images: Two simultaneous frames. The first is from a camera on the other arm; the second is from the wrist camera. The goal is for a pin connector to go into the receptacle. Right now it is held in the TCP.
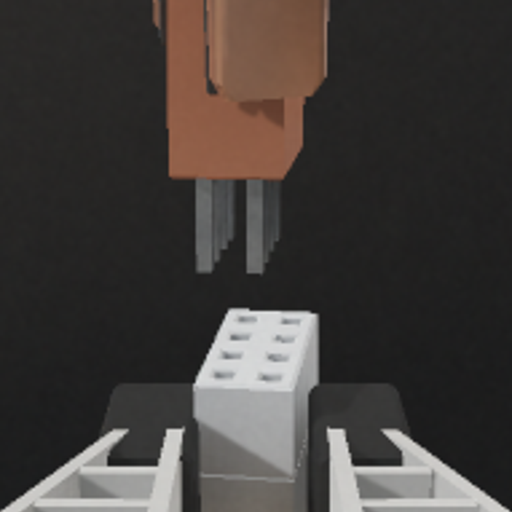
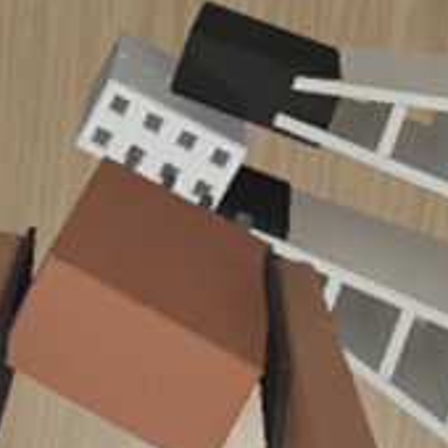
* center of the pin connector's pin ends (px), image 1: [240, 254]
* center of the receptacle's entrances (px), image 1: [258, 345]
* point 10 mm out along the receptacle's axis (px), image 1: [256, 260]
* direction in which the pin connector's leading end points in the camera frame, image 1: [0.00, 0.96, 0.30]
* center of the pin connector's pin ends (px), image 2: [178, 207]
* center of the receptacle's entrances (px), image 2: [160, 148]
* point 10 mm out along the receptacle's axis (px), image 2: [158, 179]
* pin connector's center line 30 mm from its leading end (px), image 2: [138, 328]
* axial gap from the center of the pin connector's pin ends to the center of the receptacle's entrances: 12.0 mm
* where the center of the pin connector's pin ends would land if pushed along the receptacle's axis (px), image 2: [180, 167]
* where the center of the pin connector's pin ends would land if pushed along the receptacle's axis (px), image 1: [242, 358]
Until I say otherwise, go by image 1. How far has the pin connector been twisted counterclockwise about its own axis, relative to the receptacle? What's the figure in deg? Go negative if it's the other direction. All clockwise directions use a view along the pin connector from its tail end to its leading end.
2
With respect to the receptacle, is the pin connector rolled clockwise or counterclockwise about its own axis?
counterclockwise
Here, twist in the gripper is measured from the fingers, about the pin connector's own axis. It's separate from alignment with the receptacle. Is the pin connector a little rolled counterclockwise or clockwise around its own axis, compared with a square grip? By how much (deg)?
clockwise, 21 degrees
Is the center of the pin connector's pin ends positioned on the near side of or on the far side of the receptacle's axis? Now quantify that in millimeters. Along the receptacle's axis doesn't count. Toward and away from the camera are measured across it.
near side, 3.3 mm
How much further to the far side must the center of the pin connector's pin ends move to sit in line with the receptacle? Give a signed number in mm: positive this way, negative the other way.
3.3
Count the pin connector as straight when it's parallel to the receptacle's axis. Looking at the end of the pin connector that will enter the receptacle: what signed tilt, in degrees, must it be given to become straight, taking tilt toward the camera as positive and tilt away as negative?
-7°
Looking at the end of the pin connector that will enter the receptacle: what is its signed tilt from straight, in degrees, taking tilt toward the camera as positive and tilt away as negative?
7°
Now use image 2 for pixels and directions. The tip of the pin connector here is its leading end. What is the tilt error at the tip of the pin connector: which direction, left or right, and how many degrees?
Right, 6°
